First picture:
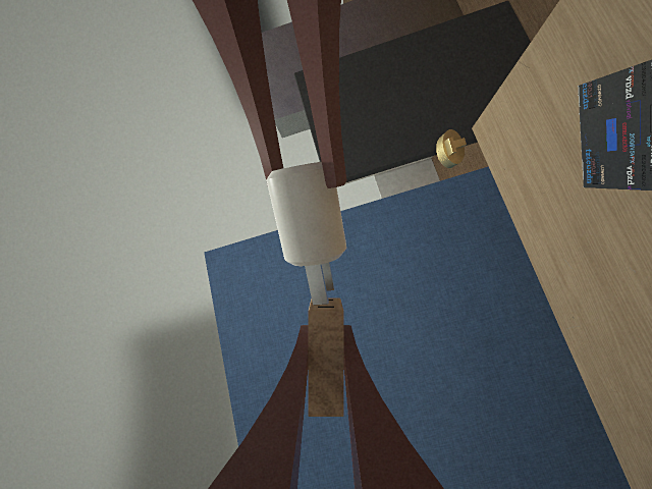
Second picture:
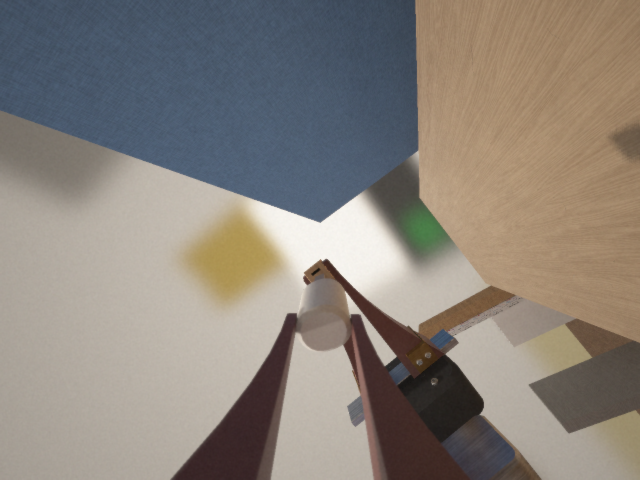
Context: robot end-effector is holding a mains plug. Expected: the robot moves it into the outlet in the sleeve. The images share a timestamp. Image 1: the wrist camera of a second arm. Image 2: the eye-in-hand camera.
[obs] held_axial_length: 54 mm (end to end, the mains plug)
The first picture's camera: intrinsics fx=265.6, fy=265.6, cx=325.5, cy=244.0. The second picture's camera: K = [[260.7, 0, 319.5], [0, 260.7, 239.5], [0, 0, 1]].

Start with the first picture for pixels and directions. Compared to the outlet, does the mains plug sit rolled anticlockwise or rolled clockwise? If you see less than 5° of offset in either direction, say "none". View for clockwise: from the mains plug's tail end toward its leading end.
Clockwise

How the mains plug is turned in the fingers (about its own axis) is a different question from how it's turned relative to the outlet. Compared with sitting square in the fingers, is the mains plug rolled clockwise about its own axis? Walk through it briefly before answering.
Across its leading end, its midline runs from (317, 297) to (331, 296)
Square in the fingers, that would run from (318, 296) to (330, 298)
So it's rolled about 25° anticlockwise
Answer: No

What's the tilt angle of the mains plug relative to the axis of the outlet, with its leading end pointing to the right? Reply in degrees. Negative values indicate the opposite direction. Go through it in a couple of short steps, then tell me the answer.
Leading end at (324, 297)
50 mm back along its center line: (300, 176)
If it were straight, that would be at (324, 178)
The difference has a component of 22.5 px to the left
At about 2.51 px/mm, that's 22.5 / 2.51 = 9.0 mm
Its tail end leans asin(9.0 / 50) = 10° that way, so its leading end points to the right
Answer: 10

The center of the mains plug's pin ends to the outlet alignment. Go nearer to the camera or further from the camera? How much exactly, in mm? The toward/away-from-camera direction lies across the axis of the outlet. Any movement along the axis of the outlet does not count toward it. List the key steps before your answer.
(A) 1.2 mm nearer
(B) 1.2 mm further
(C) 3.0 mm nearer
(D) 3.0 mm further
Leading end at (324, 297), outlet at (325, 303)
Gap along the axis ≈ 3.4 mm
Pushed straight in, it lands at (324, 304)
Its miss has a component of 1.7 px nearer to the camera
Scale that way ≈ 0.57 px/mm
Offset = 1.7 / 0.57 = 3.0 mm
Answer: D

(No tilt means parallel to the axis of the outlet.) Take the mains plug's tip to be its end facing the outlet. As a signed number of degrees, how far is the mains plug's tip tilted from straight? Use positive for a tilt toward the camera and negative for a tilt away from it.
-13°

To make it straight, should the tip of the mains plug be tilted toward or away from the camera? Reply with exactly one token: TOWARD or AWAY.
TOWARD
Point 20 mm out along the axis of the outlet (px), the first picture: (325, 257)
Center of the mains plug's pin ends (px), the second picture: (324, 284)
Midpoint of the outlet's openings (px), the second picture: (321, 279)
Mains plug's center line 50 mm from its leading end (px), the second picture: (323, 327)
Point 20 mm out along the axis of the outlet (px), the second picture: (321, 282)
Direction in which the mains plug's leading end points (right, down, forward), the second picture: [0.02, -0.23, 0.97]
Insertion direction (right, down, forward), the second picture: [0.02, 0.06, 1.00]
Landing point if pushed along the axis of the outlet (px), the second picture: (324, 283)

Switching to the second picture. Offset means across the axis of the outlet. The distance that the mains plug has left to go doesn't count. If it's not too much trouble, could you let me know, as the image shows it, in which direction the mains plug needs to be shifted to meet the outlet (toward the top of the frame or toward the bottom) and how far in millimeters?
Toward the top of the frame, 2.8 mm
